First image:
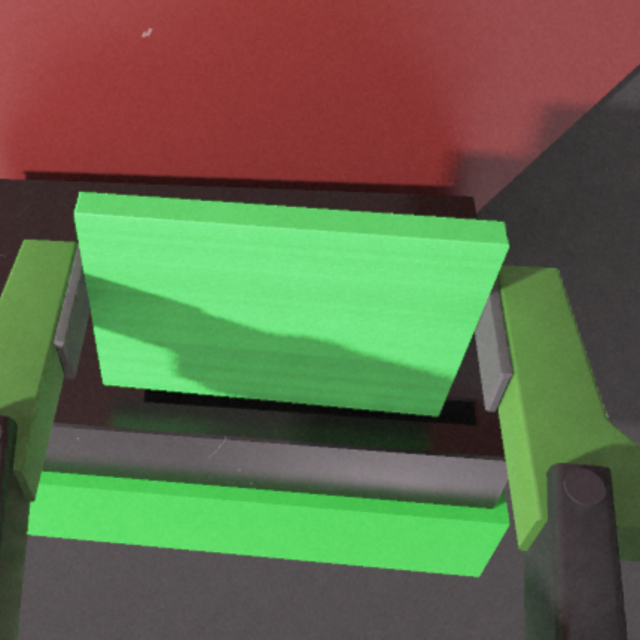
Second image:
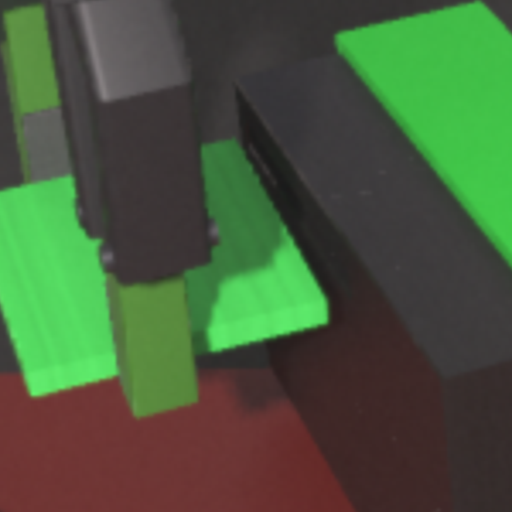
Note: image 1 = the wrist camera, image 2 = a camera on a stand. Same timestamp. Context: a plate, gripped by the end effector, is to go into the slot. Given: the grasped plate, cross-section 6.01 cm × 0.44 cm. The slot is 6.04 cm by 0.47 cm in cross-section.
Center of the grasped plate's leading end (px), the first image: [267, 389]
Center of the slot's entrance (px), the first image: [307, 400]
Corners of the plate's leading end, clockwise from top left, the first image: [107, 364], [435, 394], [438, 416], [103, 384]
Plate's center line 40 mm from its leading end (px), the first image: [282, 253]
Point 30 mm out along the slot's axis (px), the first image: [317, 307]
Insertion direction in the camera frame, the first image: [0.07, 0.67, 0.74]
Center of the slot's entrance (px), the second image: [295, 205]
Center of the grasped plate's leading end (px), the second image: [279, 225]
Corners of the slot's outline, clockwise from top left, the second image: [245, 122], [347, 272], [350, 297], [248, 144]
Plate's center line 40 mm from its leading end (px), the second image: [46, 280]
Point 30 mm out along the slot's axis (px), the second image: [126, 247]
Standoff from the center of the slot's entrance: 5.0 mm
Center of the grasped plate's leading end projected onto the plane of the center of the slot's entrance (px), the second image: [307, 218]
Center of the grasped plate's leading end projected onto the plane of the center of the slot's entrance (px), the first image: [267, 403]
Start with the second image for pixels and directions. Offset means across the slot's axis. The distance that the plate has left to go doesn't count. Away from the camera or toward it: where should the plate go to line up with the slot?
Away from it
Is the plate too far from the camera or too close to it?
Too close to the camera, by 7.0 mm.
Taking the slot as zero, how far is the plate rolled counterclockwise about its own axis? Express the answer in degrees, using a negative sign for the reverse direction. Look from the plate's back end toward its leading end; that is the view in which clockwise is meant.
-0.5
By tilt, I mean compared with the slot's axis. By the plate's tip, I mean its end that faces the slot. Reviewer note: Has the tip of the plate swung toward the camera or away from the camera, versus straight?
The tip has swung 1.9° toward the camera.
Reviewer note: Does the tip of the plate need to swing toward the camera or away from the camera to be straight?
The tip needs to swing 1.9° away from the camera.
